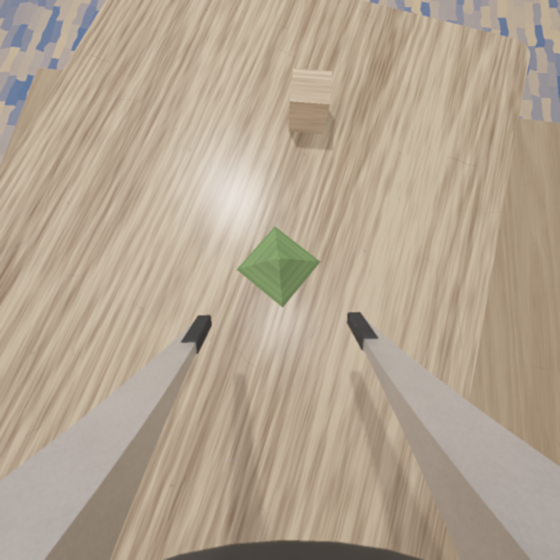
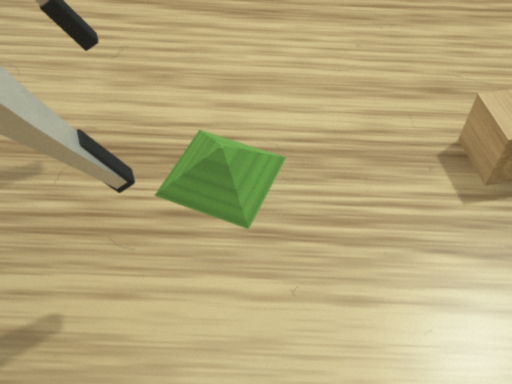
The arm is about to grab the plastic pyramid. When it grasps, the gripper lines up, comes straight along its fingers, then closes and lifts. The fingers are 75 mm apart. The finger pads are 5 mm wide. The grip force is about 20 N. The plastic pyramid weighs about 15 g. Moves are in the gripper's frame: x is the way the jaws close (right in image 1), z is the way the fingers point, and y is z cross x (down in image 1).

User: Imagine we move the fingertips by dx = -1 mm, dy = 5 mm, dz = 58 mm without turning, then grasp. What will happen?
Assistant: It slips out of the fingers as they lift.

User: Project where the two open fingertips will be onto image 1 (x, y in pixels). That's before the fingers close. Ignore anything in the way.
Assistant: (228, 291) and (326, 289)

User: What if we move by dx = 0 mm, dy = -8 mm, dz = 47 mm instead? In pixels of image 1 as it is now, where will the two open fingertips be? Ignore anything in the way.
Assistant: (226, 279) and (330, 277)

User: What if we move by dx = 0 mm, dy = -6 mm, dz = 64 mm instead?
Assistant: (230, 276) and (326, 274)
